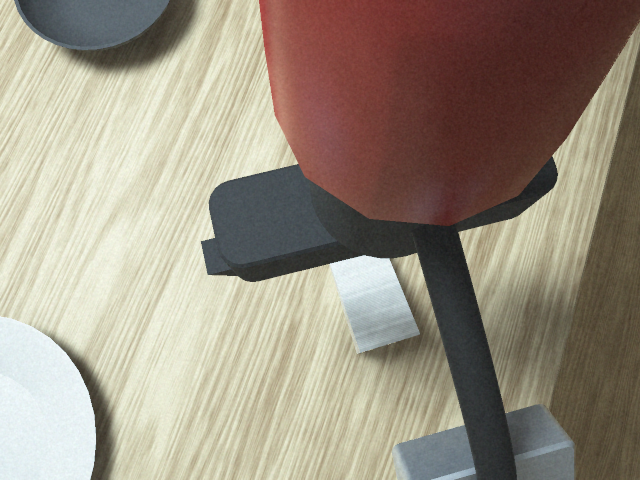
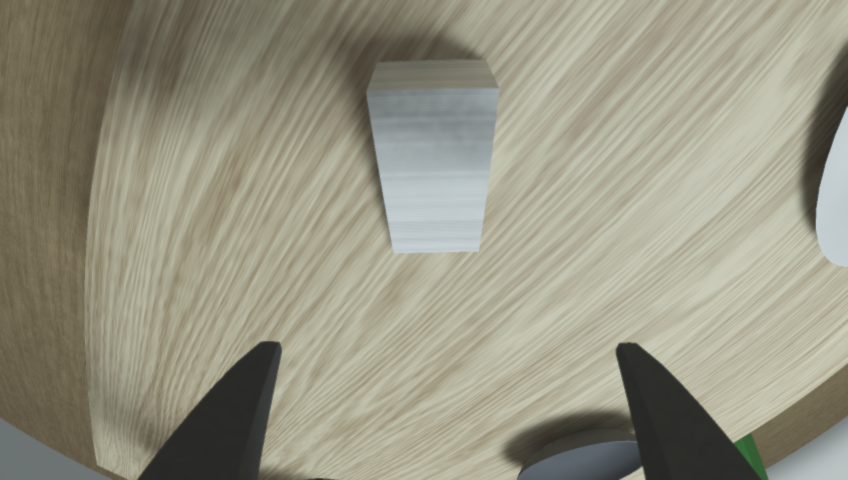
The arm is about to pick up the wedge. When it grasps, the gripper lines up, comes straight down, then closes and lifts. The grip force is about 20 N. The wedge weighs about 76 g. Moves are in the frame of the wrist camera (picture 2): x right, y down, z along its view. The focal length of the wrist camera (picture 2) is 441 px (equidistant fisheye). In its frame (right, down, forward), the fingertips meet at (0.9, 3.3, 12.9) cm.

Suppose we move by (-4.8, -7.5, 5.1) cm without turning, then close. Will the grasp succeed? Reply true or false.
false

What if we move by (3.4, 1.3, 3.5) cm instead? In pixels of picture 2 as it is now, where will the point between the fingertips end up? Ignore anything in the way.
(534, 358)

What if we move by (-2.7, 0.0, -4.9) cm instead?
(328, 410)

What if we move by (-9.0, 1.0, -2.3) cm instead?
(145, 389)

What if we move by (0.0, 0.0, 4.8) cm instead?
(445, 321)

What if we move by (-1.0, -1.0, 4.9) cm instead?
(421, 296)

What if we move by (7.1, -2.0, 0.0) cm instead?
(667, 281)

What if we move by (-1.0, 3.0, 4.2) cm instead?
(421, 397)
